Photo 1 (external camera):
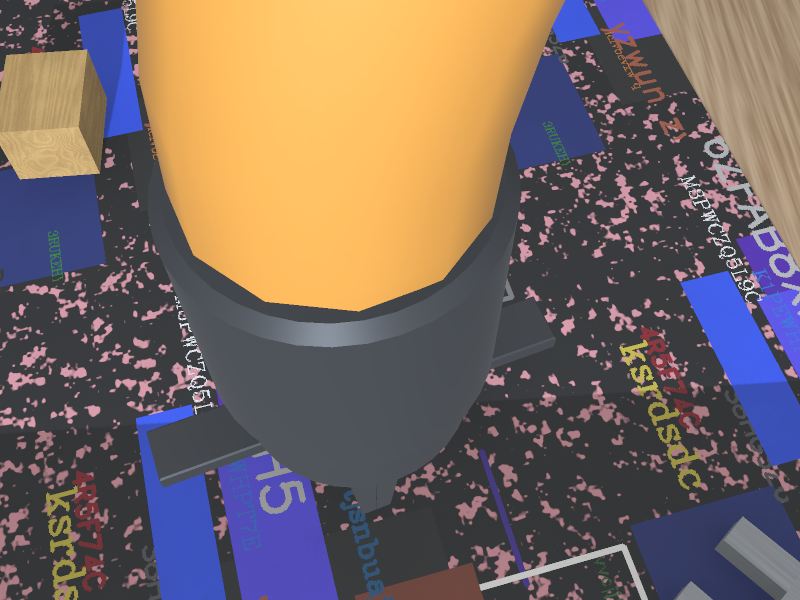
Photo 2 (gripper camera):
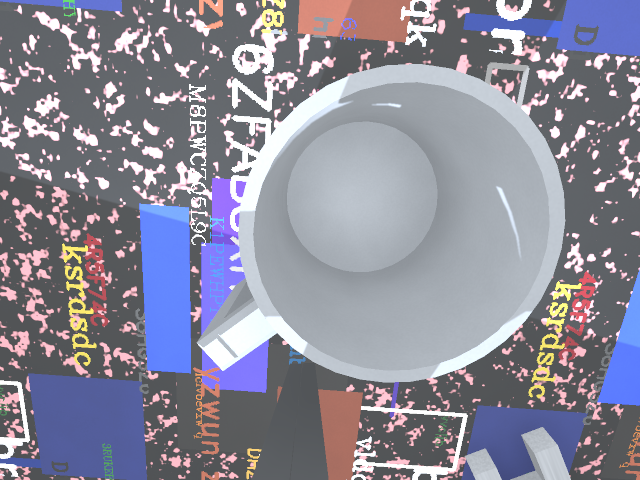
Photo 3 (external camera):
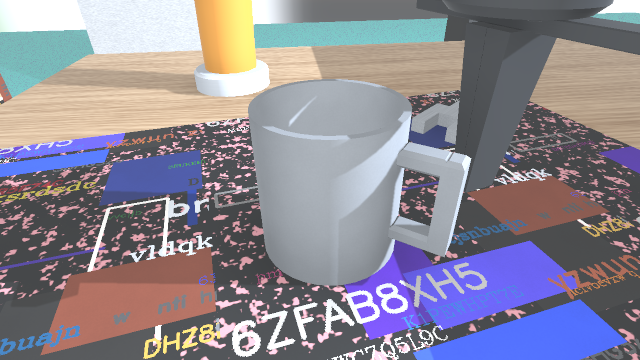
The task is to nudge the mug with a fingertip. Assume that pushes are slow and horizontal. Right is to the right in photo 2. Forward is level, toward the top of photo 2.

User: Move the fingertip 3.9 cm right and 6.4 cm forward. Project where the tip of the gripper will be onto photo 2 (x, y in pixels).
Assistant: (404, 232)

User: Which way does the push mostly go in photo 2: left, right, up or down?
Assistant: up

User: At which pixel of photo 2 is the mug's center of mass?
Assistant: (358, 220)

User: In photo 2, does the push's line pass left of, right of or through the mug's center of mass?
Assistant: Right of it

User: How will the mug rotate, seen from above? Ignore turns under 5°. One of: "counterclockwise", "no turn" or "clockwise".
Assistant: counterclockwise
